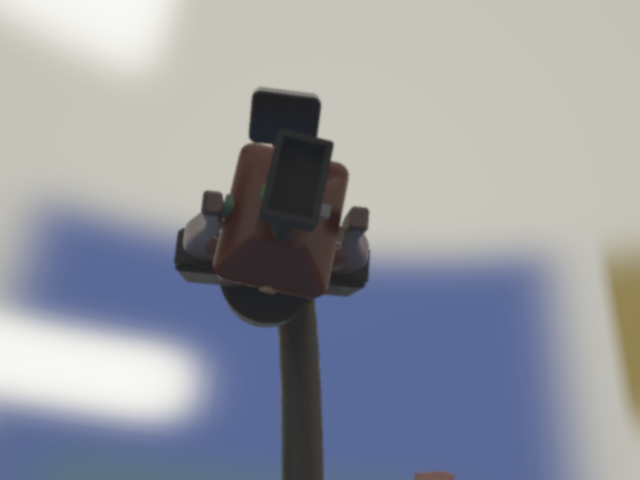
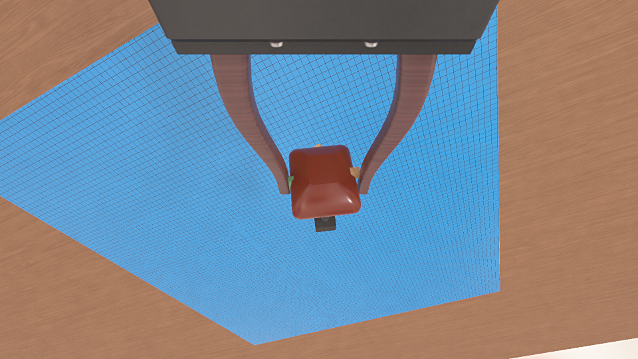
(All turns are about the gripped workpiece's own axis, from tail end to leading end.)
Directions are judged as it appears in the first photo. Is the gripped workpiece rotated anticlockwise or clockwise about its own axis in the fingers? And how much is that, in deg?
clockwise, 7°

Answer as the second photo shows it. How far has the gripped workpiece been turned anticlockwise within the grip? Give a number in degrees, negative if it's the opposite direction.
+7

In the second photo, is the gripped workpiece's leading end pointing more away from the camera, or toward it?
away
